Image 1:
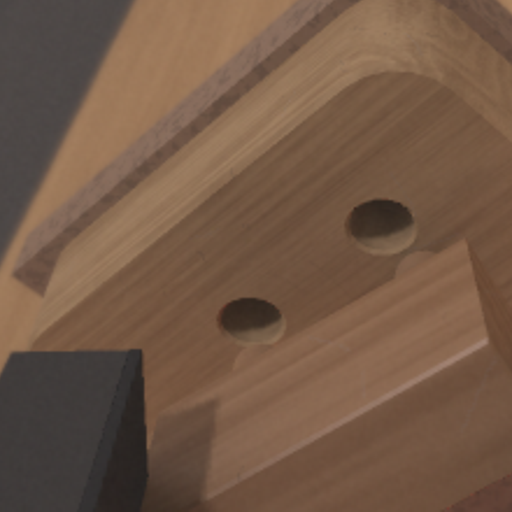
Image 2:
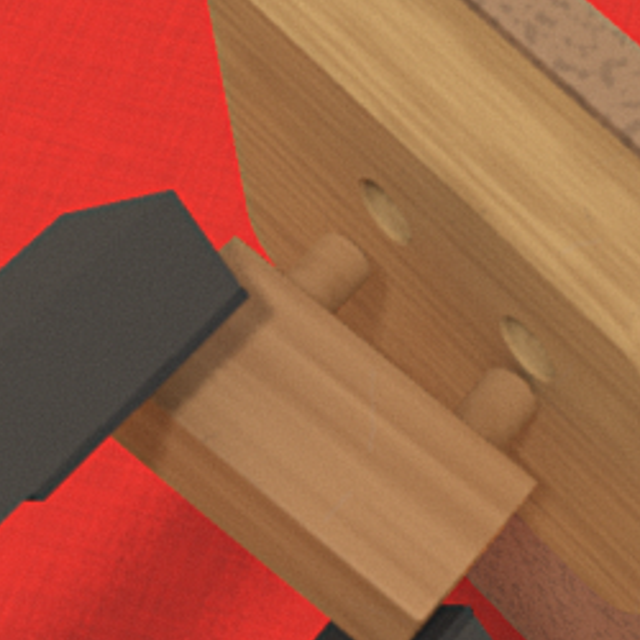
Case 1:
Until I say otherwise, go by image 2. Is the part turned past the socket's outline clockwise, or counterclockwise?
clockwise

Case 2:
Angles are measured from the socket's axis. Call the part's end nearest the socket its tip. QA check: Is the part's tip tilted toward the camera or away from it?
The tip is tilted 13.8° away from the camera.

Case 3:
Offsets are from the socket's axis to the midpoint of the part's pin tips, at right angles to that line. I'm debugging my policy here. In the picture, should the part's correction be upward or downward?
Upward

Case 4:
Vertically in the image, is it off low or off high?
Low

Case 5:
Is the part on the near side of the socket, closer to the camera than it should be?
No

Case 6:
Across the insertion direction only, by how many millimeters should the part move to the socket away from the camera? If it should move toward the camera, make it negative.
-5 mm

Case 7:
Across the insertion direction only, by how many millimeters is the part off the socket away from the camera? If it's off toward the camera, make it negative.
+5 mm

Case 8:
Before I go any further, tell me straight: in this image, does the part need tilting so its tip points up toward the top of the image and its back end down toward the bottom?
No

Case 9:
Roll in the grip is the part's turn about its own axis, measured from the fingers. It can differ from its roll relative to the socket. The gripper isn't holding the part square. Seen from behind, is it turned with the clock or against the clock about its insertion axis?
It's turned against the clock.
